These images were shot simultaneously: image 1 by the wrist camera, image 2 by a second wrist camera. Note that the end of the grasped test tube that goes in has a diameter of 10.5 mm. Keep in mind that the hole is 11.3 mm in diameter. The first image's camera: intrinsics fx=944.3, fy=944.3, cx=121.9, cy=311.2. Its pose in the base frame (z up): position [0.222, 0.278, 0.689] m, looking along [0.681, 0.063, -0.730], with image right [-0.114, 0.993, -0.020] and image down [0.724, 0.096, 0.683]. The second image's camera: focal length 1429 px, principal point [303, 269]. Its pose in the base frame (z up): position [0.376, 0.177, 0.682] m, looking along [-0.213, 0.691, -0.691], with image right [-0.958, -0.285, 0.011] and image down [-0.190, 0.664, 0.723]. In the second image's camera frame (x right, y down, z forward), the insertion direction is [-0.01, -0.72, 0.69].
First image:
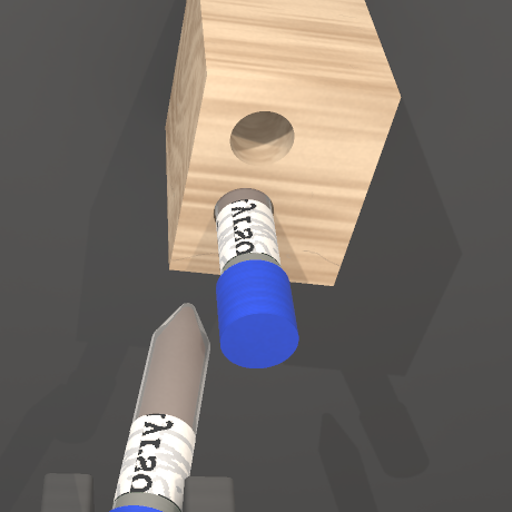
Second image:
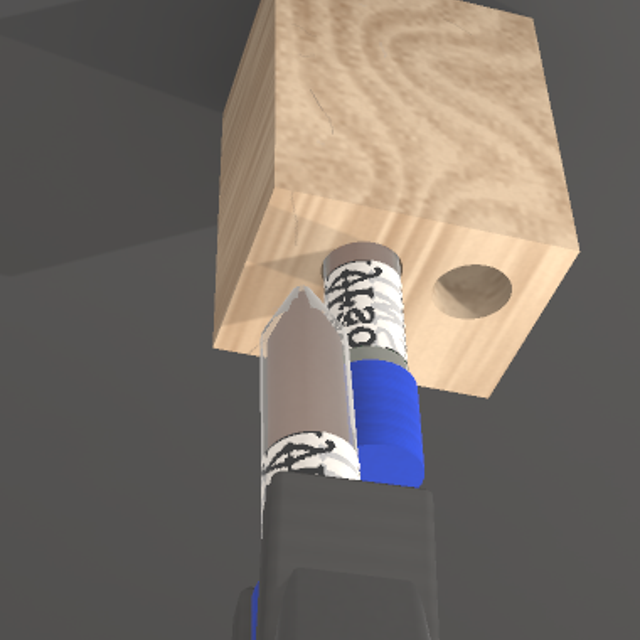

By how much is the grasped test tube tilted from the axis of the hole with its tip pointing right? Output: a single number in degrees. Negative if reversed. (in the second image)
-2

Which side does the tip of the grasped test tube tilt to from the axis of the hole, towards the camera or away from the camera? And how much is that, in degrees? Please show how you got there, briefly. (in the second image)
If it were straight, the grasped test tube would be seen about 47° from end-on
It's seen about 38° from end-on
Its rear end leans 47 - 38 = 9° towards the camera, so its tip points away from the camera
So: away, 9°

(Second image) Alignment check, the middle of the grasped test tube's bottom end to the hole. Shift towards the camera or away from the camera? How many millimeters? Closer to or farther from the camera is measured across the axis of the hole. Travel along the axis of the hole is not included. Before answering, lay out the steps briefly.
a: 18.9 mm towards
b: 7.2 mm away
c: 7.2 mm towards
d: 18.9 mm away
The second image: tip at [301, 294], hole at [471, 292]
The first image: tip at [188, 308], hole at [262, 139]
Let g be the gap along the axis, d the offset away from the second image's camera, and s the offset to the right in the second image
s ≈ -22.2 mm
In the second image it looks -2.4 mm out along the axis: 0.74 g + 0.67 d + 0.05 s = -2.4
In the first image it looks -18.0 mm across the axis (right is positive): 1.0 d - 0.04 s = -18.0
Solving: g = 15.4 mm, d = -18.9 mm
So: d
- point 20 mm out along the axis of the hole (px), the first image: [273, 207]
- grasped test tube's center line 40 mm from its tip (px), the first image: [152, 485]
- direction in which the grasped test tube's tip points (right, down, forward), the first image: [0.18, -0.68, 0.71]
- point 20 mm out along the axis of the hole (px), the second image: [485, 405]
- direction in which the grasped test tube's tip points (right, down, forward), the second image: [-0.03, -0.60, 0.80]
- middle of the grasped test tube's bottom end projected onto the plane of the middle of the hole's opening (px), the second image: [300, 207]
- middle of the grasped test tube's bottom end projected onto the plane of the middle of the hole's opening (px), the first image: [185, 254]

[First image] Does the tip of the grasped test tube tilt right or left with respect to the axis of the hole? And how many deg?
right, 9°
